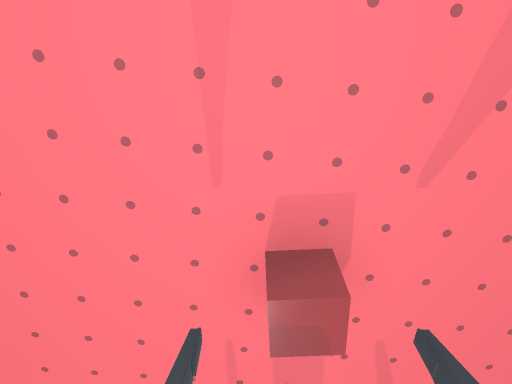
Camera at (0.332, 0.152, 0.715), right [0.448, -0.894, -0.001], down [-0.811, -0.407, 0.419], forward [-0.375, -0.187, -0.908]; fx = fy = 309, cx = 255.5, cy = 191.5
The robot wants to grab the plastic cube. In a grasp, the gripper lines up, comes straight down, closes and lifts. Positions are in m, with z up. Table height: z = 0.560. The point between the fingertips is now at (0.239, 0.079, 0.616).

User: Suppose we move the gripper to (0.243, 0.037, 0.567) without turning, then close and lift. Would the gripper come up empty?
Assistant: Yes.
